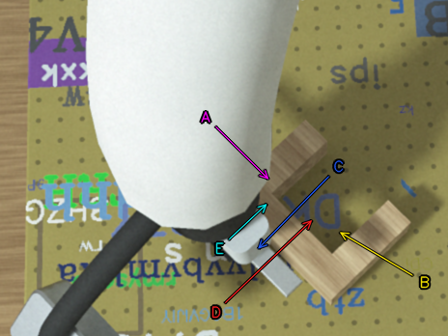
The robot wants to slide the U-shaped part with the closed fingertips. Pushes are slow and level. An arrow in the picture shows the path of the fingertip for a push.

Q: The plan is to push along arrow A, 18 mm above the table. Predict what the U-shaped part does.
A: It slides along with almost no turn.
